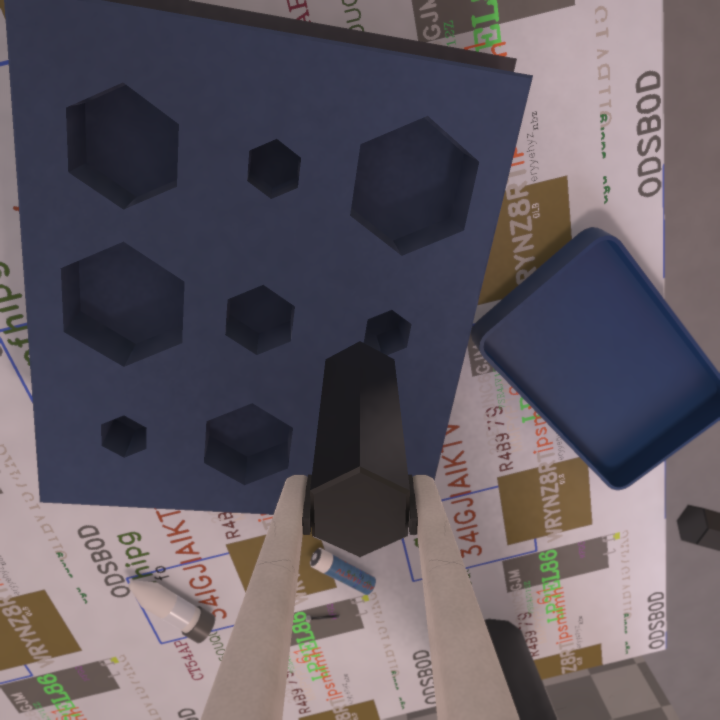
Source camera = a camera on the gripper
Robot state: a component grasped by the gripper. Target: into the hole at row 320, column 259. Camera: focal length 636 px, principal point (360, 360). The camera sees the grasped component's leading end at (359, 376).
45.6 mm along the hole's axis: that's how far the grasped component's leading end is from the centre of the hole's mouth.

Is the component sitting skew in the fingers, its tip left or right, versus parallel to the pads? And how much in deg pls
0°
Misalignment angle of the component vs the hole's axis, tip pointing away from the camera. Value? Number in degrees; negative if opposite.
1
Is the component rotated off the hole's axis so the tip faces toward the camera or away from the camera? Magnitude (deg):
away, 1°
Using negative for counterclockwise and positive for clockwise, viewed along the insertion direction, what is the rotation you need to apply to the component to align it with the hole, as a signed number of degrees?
+9°
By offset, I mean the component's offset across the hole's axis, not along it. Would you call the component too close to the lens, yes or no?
No
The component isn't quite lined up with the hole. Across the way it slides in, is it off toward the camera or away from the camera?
away
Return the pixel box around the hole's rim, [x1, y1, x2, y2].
[225, 286, 294, 353]
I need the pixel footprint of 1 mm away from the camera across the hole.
2.1
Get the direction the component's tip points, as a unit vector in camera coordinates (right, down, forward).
[0.00, -0.42, 0.91]
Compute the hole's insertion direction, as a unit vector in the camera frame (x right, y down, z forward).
[-0.10, -0.43, 0.90]
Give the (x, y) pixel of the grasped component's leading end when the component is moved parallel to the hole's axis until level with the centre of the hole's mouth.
(349, 331)
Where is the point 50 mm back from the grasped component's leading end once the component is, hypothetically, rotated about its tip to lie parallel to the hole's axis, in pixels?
(375, 444)
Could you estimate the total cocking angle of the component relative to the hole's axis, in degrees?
6°
